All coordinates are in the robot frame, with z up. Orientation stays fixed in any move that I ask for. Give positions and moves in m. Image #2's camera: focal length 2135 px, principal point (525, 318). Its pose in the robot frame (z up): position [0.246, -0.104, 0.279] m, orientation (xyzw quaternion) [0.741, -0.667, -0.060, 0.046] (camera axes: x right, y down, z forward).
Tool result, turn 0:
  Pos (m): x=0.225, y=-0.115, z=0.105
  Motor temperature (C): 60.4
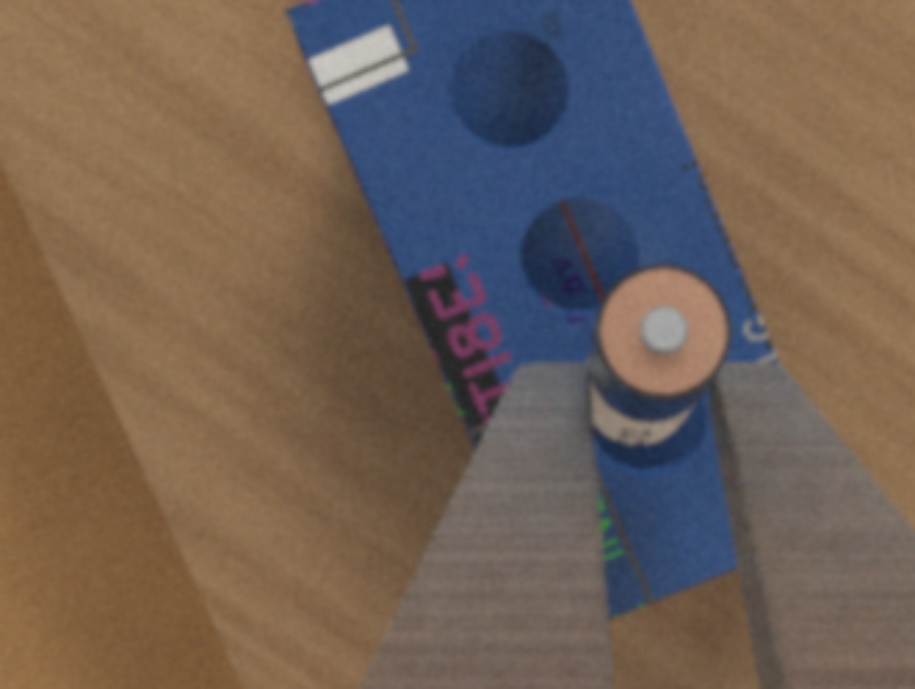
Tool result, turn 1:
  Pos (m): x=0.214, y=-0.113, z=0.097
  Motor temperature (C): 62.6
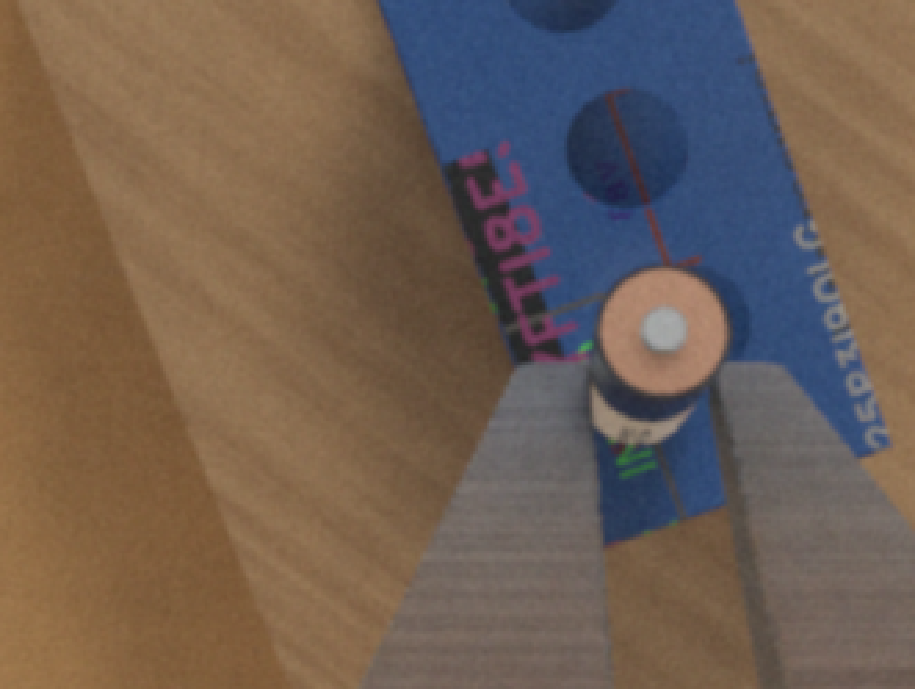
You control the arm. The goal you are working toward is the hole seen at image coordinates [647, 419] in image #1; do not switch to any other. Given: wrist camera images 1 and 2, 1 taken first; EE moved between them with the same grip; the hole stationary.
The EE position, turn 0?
x=0.225, y=-0.115, z=0.105
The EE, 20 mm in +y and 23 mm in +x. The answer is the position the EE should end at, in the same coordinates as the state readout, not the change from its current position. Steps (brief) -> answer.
Now at x=0.214, y=-0.113, z=0.097
Move by x=0.023, y=0.020, z=0.000
x: 0.214 + 0.023 = 0.237
y: -0.113 + 0.020 = -0.093
z: 0.097 + 0.000 = 0.097
=> x=0.237, y=-0.093, z=0.097
